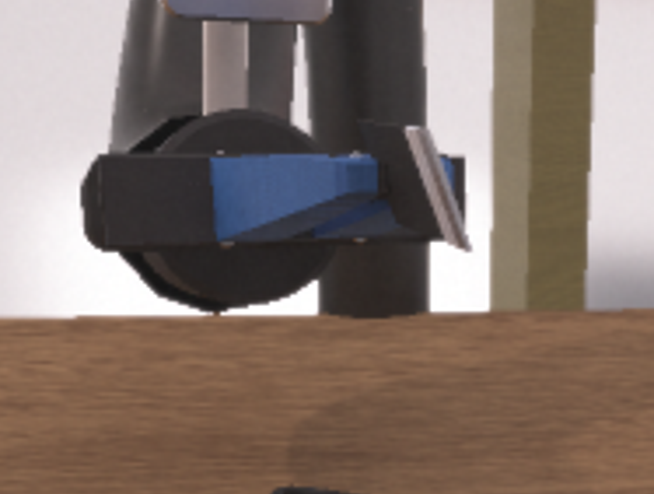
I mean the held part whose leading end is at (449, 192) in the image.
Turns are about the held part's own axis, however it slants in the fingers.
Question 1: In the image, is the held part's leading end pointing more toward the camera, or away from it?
Toward
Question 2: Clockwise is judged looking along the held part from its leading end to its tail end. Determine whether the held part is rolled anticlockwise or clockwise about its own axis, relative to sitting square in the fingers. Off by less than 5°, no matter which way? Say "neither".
Anticlockwise
